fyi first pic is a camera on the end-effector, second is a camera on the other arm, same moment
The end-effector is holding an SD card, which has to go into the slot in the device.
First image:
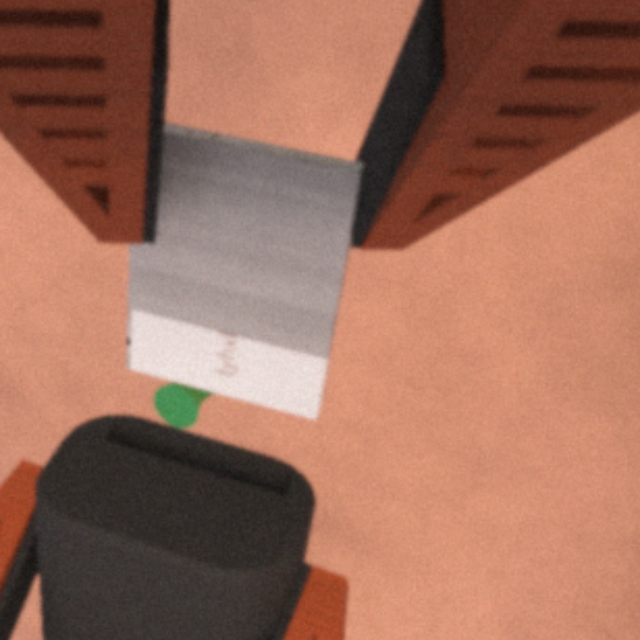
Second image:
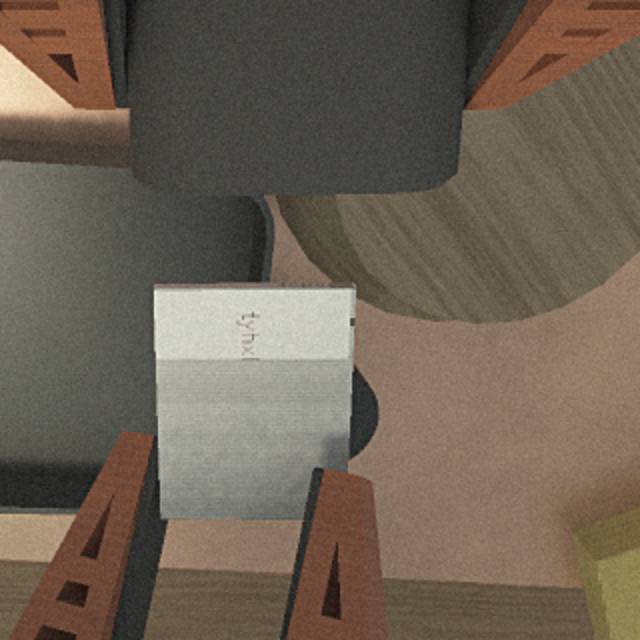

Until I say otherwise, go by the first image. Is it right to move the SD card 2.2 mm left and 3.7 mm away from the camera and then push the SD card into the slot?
Yes. It's already straight, so go ahead.

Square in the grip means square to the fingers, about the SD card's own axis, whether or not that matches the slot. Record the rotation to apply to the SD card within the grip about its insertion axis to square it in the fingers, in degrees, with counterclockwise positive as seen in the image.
+21°
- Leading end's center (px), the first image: (221, 389)
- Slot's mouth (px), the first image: (197, 458)
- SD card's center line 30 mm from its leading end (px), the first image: (244, 161)
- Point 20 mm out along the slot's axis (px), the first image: (208, 335)
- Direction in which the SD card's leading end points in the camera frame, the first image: [-0.01, 0.71, 0.71]
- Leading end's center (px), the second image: (254, 285)
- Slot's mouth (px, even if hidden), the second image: (281, 156)
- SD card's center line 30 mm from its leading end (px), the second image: (252, 502)
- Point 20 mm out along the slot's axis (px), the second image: (278, 316)
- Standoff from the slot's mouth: 14.9 mm
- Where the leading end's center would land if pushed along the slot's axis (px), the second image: (255, 162)
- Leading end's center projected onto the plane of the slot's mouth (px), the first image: (212, 478)

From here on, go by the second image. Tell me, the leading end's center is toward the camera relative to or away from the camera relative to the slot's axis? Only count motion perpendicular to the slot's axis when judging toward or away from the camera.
Toward

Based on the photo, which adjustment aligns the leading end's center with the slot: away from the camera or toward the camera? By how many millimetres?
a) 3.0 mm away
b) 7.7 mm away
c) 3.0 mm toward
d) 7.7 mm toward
a
